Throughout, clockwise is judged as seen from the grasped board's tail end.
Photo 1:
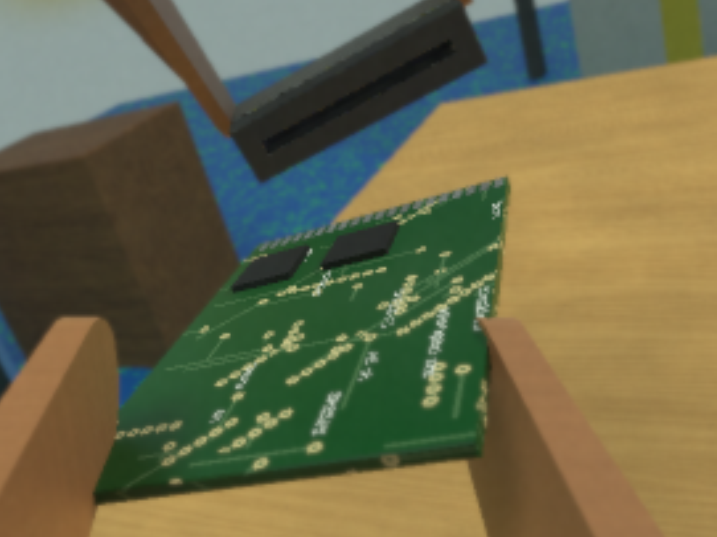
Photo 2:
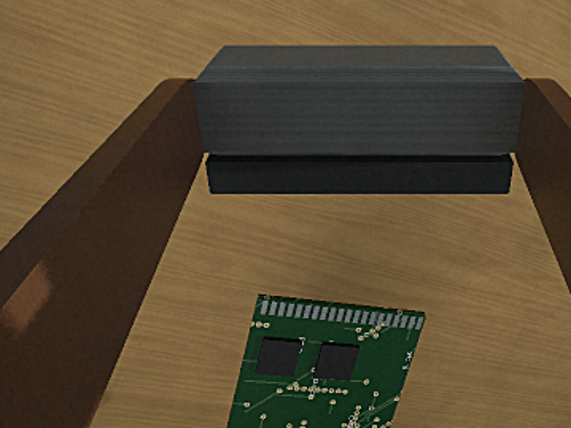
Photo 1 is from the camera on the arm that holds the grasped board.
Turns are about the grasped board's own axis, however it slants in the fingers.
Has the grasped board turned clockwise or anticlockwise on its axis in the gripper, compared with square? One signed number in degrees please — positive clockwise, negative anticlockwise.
-22

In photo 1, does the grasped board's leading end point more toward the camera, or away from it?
away

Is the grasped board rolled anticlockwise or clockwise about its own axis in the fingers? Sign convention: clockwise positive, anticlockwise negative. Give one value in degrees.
-22
